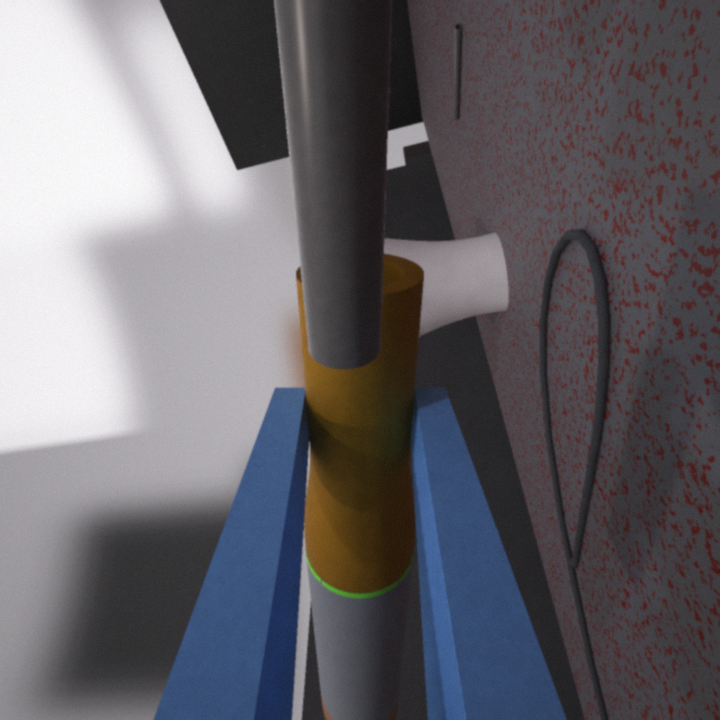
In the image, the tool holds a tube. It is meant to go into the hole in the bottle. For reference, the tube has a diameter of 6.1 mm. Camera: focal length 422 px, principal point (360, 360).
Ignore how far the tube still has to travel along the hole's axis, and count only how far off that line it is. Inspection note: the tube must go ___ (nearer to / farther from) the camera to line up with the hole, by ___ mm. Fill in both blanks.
Farther from, 26.3 mm
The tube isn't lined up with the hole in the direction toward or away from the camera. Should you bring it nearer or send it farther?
Farther
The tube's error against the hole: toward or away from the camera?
Toward
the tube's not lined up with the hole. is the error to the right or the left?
to the left
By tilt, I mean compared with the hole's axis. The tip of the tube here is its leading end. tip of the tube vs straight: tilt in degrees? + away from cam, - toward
+7°
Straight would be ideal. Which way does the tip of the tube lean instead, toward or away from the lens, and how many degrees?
Away from the lens, 7°
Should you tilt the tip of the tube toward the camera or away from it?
toward
